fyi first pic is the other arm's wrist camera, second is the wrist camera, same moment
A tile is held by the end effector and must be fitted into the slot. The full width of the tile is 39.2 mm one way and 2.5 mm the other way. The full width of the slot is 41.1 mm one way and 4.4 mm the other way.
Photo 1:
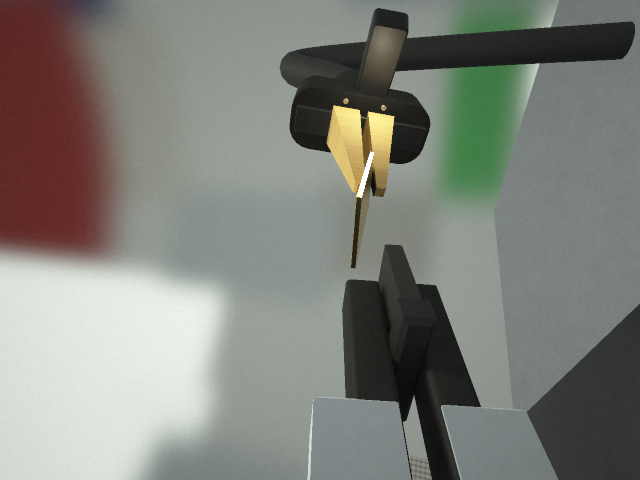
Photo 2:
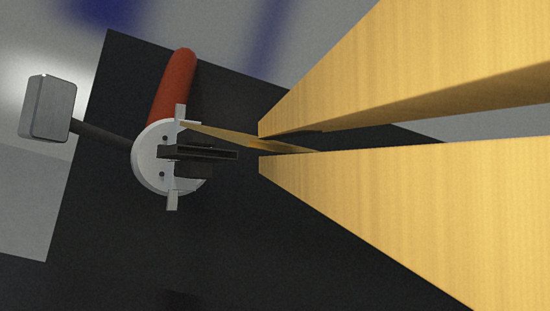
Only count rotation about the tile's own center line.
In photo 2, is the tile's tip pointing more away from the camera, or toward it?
Away

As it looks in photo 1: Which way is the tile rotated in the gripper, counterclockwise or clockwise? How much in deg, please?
8° counterclockwise

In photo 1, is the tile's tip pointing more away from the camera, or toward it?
Toward
